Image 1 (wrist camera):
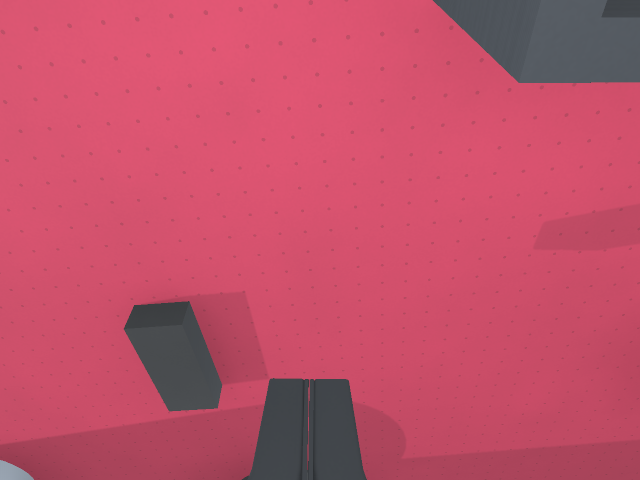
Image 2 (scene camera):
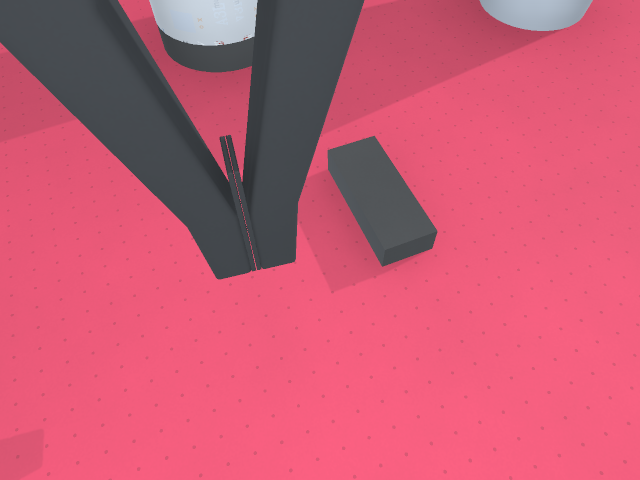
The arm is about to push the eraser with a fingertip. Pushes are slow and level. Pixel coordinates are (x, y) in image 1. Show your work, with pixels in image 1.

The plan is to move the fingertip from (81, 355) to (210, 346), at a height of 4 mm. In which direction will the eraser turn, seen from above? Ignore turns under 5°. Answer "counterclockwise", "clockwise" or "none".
Center of mass: (178, 360)
Looking along the push, its line passes 5 mm left of the center of mass.
Pushing on the left turns it clockwise.
Answer: clockwise
